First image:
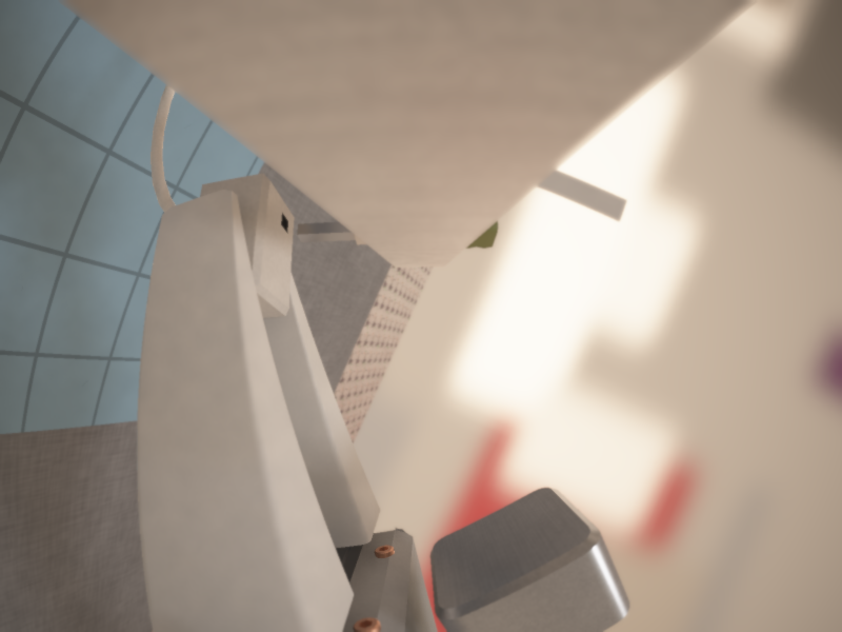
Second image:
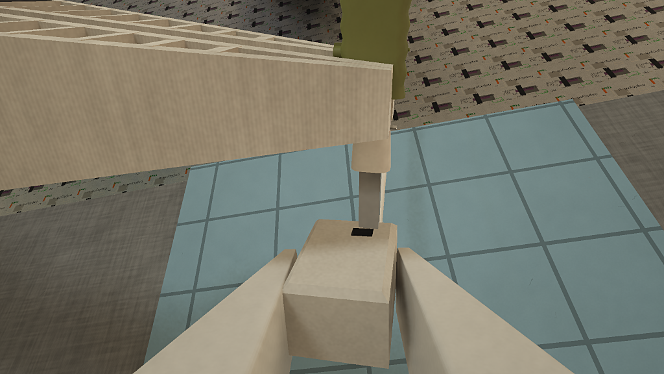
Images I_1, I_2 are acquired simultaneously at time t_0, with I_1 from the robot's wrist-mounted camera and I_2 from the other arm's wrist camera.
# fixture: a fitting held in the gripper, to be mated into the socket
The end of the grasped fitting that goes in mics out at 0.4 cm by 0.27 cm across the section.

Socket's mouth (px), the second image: x=362, y=232
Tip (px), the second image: x=369, y=224
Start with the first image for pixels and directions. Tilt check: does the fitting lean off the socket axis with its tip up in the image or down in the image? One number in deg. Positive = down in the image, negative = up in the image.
-3
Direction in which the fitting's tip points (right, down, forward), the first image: [-1.00, 0.02, 0.00]
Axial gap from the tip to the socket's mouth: 3.1 mm
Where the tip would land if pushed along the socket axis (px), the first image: x=286, y=234
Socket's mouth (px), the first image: x=284, y=223
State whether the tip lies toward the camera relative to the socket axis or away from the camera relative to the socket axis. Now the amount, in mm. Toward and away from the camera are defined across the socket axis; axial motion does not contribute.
Away, 0.5 mm
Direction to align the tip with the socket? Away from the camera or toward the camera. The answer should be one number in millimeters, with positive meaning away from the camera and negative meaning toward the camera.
-0.5
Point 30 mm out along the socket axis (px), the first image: x=419, y=209
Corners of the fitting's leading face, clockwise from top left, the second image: x=360, y=220, x=379, y=222, x=378, y=229, x=358, y=227
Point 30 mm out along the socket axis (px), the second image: x=357, y=88
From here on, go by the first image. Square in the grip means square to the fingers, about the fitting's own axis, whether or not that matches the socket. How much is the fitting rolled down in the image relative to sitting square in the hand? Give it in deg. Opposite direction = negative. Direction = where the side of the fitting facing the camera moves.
0
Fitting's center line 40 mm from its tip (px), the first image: x=481, y=228
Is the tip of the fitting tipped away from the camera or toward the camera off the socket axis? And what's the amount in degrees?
Toward, 1°
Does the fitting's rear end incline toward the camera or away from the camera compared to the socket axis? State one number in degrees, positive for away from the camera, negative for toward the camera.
1
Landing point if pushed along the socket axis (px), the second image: x=369, y=237
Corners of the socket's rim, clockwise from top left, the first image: x=282, y=212, x=288, y=221, x=287, y=233, x=280, y=224
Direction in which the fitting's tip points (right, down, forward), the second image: [0.02, 0.90, 0.44]
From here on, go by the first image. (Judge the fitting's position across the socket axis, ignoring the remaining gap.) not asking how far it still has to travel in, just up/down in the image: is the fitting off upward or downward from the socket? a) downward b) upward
a
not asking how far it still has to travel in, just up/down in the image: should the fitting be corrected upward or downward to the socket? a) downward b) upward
b
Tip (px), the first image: x=299, y=233
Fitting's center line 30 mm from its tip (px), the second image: x=373, y=72
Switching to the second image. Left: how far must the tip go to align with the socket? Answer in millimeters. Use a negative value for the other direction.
1.4
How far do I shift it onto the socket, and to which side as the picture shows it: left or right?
1.4 mm to the left
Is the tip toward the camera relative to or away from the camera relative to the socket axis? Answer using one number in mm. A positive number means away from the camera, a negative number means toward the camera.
-2.3
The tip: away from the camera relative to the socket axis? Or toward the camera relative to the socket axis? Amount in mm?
Toward, 2.3 mm
